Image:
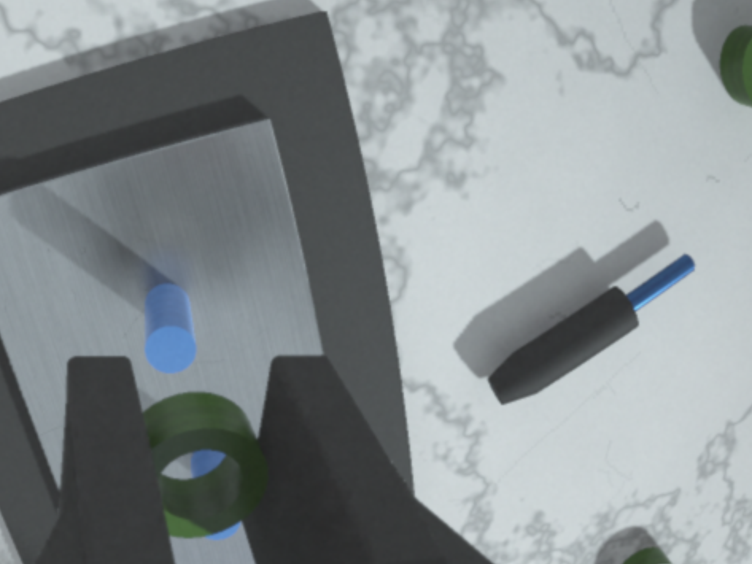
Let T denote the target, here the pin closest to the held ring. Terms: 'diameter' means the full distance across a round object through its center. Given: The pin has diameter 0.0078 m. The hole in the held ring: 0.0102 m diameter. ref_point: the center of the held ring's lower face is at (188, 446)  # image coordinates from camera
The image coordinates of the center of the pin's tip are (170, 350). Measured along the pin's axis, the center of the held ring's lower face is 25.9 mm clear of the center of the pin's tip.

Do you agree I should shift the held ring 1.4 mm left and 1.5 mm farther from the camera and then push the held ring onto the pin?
Not yet. That move goes the wrong way. Swing the held ring's tail end 7° left and 6° closer to the camera, pivoting on its leading end. Move the held ring 1.4 mm left and 1.5 mm closer to the camera. Then slide it straight on.
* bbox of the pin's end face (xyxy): [145, 326, 196, 373]
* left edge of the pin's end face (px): (145, 352)
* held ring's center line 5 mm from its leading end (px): (195, 471)
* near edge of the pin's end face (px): (168, 326)
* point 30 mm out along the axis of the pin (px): (177, 454)
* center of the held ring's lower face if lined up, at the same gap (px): (176, 436)
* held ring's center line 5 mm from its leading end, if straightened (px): (190, 467)
